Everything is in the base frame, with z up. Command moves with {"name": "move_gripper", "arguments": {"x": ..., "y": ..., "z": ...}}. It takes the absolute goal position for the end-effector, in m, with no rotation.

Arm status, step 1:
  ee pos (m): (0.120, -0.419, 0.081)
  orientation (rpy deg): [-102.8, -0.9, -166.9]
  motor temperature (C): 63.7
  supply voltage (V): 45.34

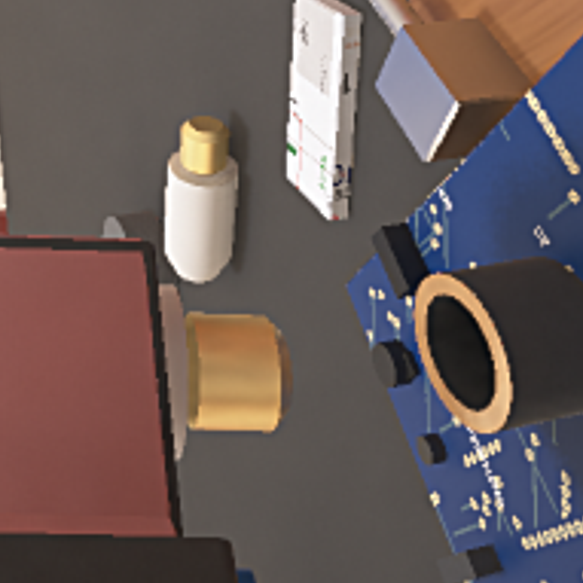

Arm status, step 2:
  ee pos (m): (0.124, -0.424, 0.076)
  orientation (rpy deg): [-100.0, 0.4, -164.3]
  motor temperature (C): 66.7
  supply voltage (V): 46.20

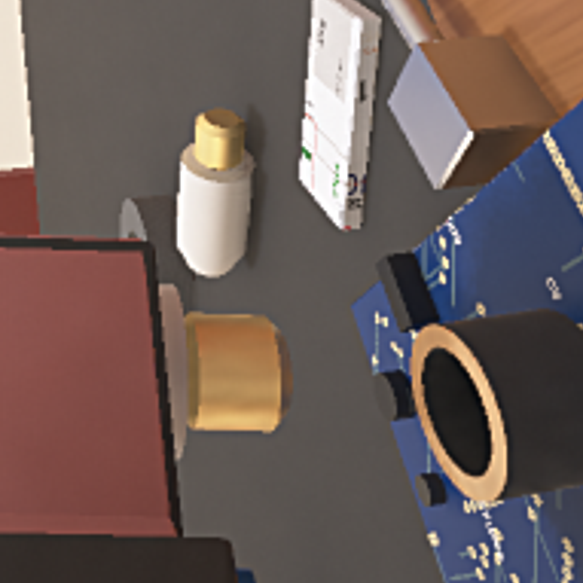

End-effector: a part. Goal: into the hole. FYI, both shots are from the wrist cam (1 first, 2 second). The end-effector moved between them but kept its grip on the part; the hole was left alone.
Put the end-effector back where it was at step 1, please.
{"name": "move_gripper", "arguments": {"x": 0.120, "y": -0.419, "z": 0.081}}
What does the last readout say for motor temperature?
66.7 C
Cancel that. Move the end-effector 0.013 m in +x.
{"name": "move_gripper", "arguments": {"x": 0.137, "y": -0.424, "z": 0.076}}
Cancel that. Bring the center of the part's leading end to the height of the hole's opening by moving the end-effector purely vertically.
{"name": "move_gripper", "arguments": {"x": 0.124, "y": -0.424, "z": 0.060}}
